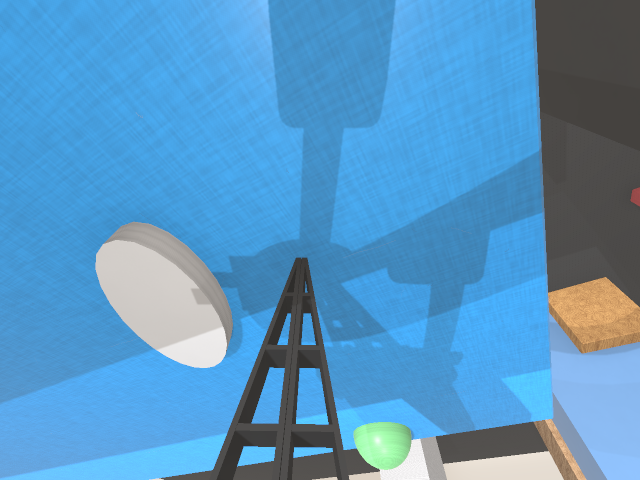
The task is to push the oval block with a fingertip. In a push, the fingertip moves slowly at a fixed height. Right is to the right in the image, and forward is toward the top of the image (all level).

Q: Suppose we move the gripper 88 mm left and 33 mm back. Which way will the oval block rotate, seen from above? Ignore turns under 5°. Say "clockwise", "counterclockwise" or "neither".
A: counterclockwise
